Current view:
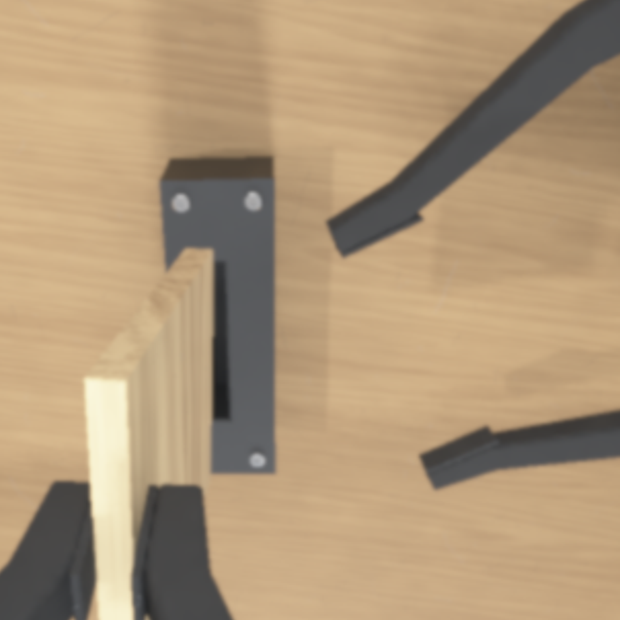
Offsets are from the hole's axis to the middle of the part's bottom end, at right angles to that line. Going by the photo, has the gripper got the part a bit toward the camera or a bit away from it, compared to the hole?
A bit toward the camera, 25.6 mm.
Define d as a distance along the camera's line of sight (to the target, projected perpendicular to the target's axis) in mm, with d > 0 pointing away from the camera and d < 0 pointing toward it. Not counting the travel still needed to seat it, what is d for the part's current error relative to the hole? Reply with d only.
-25.6
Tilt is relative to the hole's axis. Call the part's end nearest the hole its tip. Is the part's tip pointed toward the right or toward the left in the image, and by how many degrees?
Toward the right, 6°
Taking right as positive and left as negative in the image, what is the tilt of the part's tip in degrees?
6°
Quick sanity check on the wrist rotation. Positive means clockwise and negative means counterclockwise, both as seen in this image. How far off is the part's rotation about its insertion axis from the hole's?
3°
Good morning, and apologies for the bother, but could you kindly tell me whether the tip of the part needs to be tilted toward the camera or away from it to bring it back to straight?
Toward
